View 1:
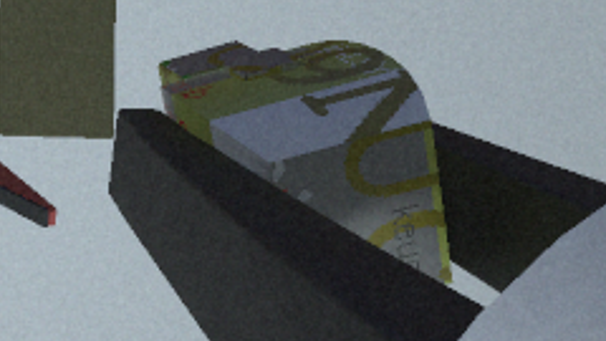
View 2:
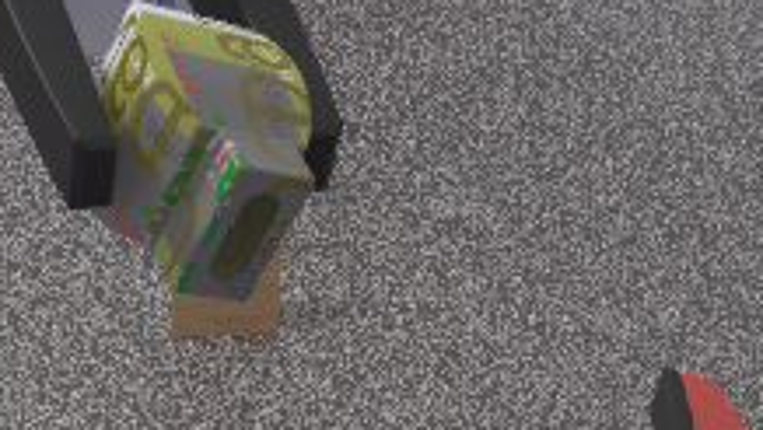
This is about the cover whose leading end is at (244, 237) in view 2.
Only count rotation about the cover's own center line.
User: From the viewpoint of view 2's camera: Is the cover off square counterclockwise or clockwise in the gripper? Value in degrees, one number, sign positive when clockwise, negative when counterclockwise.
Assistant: 18

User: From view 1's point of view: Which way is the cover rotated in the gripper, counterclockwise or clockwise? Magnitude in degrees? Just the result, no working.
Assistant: 18° counterclockwise

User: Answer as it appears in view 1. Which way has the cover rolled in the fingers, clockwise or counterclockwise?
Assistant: Counterclockwise

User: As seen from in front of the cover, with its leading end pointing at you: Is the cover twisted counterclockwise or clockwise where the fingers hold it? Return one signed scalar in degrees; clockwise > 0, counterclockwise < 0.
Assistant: 18
